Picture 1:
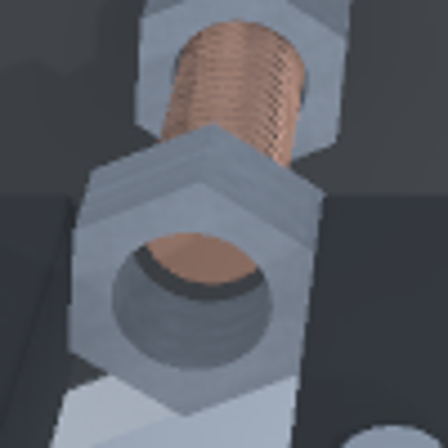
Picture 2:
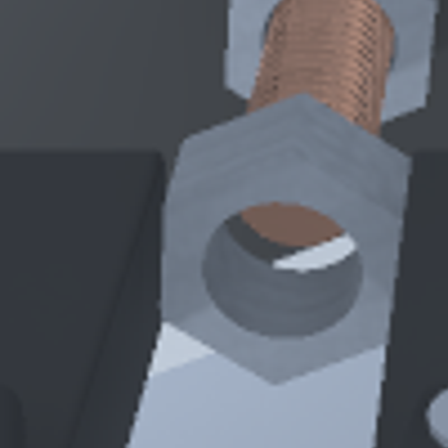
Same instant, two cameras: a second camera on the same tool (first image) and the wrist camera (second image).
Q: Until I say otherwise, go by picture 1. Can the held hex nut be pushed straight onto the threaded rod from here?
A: Yes. It's lined up and straight, so guide it straight on.
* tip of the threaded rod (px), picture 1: (208, 227)
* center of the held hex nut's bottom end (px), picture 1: (205, 236)
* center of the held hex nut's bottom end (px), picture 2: (296, 205)
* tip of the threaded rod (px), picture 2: (298, 190)
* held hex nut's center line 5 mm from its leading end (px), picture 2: (286, 253)
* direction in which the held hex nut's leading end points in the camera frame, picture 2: [0.00, -0.41, 0.91]
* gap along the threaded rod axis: 1.2 mm
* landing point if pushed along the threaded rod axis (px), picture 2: (298, 193)
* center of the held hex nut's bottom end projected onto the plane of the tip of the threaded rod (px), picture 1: (208, 225)
